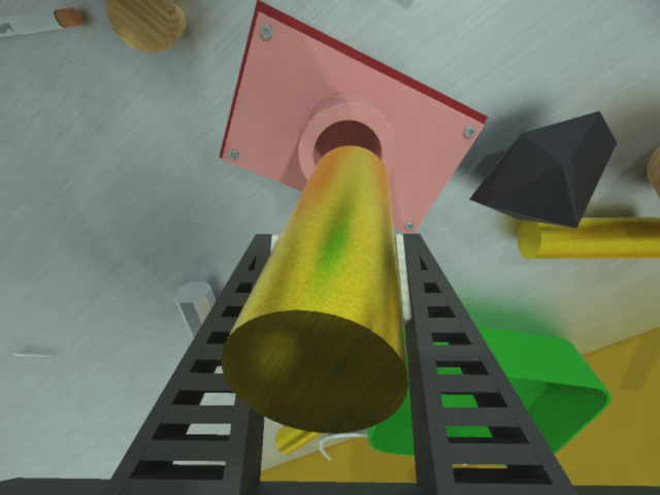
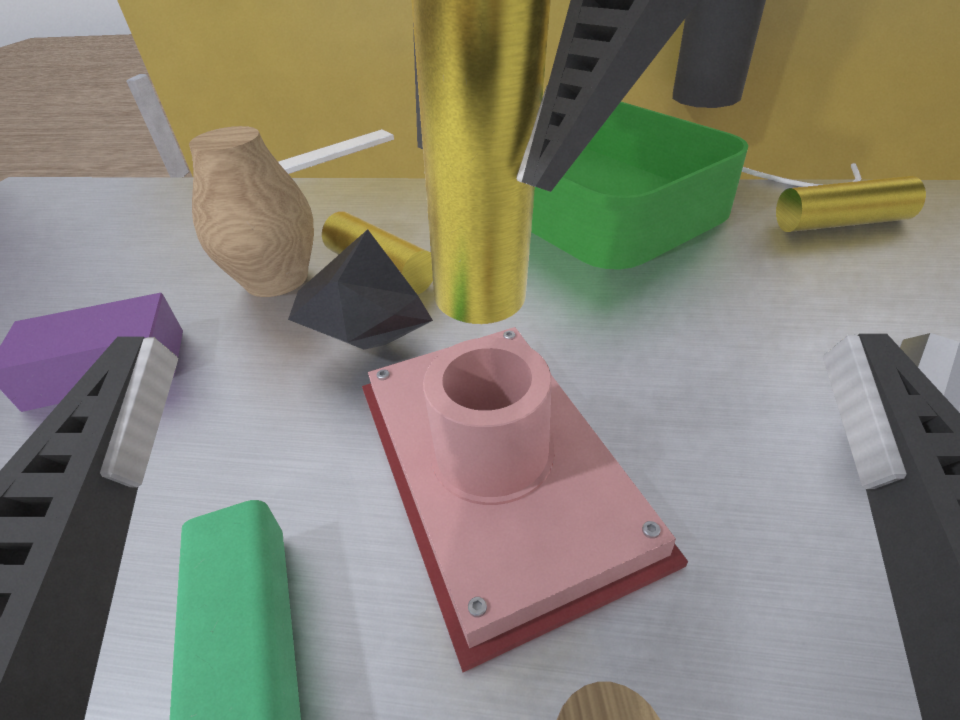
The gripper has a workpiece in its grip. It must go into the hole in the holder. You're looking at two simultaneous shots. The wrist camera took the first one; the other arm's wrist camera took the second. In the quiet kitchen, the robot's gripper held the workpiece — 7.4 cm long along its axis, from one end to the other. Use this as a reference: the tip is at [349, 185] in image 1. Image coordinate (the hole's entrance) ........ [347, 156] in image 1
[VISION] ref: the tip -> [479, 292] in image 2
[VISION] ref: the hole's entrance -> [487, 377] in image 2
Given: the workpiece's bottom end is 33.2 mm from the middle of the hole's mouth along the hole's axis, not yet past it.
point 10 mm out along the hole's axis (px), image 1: [348, 164]
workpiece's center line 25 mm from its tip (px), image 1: [343, 218]
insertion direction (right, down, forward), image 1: [0.02, -0.54, 0.84]
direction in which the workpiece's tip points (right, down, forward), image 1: [0.12, -0.52, 0.84]
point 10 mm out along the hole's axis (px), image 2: [485, 354]
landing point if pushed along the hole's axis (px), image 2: [486, 378]
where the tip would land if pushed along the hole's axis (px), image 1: [347, 154]

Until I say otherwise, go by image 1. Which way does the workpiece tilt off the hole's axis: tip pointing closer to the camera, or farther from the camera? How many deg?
1.6 degrees farther

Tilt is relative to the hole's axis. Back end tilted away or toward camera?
toward

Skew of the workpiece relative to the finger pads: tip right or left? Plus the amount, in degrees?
5.9 degrees right

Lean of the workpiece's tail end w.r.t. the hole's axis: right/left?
left

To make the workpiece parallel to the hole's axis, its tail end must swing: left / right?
right

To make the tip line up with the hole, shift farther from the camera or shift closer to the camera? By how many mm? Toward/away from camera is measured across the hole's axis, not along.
0.6 mm farther
